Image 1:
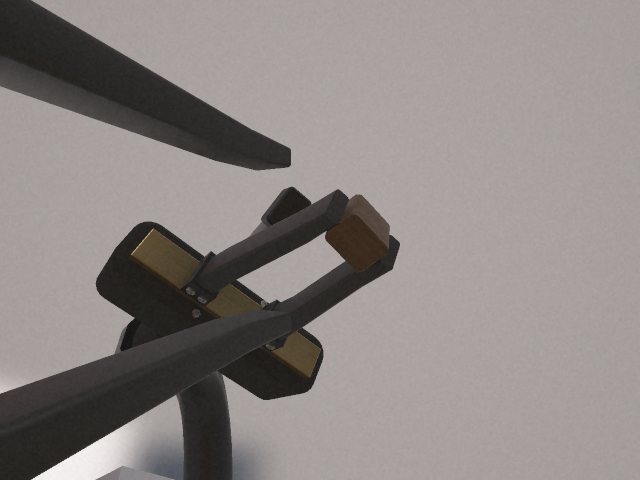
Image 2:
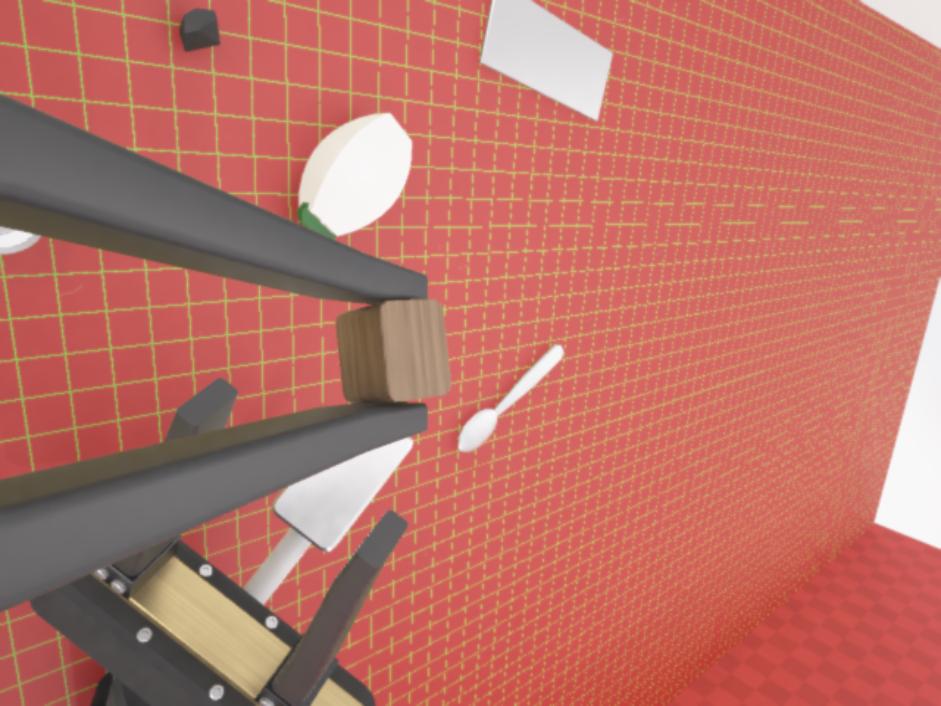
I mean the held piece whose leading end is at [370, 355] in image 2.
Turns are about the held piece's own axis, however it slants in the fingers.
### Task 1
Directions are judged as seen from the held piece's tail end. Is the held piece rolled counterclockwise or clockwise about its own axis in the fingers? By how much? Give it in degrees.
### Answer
4 degrees counterclockwise
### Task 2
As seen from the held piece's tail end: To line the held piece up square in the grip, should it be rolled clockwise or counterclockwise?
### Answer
clockwise
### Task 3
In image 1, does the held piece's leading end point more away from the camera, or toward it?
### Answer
toward
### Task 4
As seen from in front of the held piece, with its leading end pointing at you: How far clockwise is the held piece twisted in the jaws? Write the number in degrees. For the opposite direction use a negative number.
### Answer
4
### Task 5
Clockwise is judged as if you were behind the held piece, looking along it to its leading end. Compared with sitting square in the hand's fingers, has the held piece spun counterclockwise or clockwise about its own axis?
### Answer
counterclockwise
